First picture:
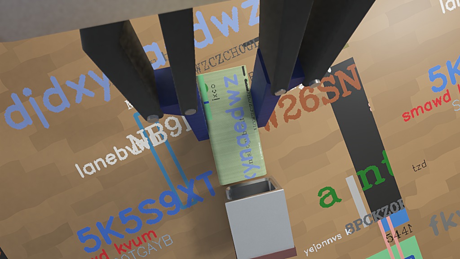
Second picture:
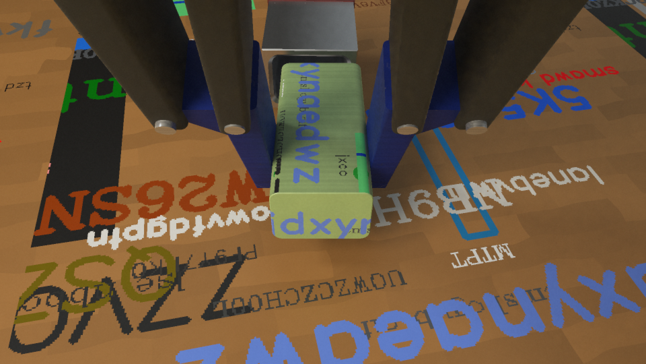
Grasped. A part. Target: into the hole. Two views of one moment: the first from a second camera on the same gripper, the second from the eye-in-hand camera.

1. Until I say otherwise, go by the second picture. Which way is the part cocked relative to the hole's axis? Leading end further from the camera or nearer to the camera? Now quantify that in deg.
0.0 degrees
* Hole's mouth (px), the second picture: (309, 80)
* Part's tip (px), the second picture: (321, 85)
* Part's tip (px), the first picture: (241, 175)
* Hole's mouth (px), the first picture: (250, 188)
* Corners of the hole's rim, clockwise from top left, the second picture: (271, 57), (348, 58), (345, 102), (274, 101)
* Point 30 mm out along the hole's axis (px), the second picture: (308, 131)
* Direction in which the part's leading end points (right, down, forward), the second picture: [0.00, -0.70, 0.71]
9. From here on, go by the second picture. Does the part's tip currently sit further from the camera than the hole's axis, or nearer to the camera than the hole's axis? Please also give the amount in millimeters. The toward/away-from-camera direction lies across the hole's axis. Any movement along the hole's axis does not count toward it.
5.7 mm nearer
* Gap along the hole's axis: 11.5 mm
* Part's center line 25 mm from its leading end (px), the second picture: (321, 130)
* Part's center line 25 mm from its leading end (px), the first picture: (233, 134)
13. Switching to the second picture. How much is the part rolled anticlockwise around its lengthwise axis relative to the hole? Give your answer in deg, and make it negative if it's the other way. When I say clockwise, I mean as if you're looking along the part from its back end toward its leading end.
0.6
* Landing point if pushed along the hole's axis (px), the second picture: (321, 67)
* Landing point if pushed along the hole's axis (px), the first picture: (245, 193)
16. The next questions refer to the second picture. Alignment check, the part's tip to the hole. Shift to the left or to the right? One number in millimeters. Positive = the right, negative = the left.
-4.2
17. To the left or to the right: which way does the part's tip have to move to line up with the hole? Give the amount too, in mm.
4.2 mm left
